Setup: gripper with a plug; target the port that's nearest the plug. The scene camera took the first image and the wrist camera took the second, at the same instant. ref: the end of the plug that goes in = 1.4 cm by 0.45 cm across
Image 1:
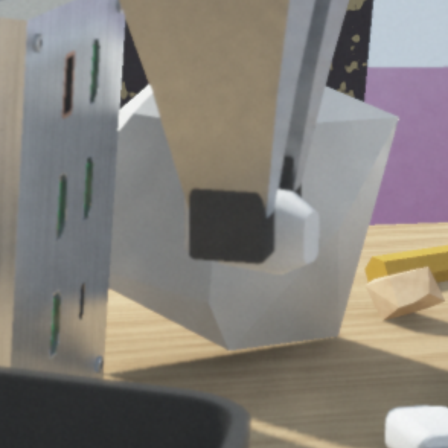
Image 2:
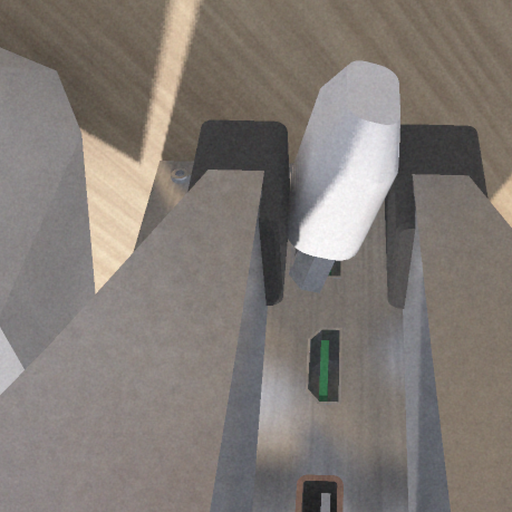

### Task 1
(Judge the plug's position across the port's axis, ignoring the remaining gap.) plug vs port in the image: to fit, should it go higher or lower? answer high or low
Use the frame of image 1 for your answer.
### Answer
low
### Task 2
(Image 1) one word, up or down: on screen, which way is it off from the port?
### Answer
up
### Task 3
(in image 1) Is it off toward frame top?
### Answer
Yes
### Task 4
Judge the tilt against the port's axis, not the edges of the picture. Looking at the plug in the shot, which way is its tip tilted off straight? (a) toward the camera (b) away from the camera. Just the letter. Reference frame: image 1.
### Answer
b
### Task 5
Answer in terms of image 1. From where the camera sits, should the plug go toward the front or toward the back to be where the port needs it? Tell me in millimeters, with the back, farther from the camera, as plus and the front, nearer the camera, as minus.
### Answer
-2.3 mm
